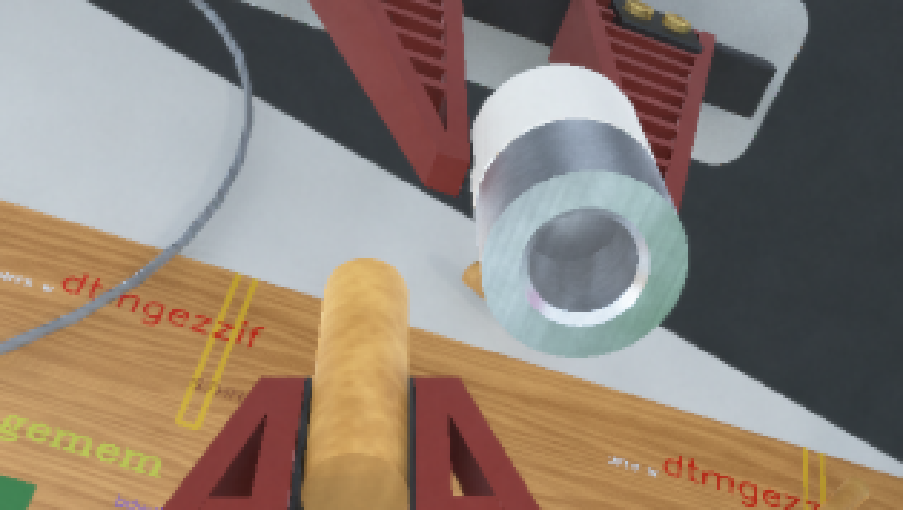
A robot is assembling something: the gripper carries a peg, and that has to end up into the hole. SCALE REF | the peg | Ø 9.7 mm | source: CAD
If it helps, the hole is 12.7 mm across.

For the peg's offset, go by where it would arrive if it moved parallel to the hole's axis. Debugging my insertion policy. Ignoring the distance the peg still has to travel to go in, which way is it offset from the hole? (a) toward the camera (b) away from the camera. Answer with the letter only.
b

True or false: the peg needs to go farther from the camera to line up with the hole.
False

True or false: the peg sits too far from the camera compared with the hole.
True

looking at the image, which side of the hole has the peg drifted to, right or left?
left

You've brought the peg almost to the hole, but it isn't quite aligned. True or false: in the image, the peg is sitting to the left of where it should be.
True
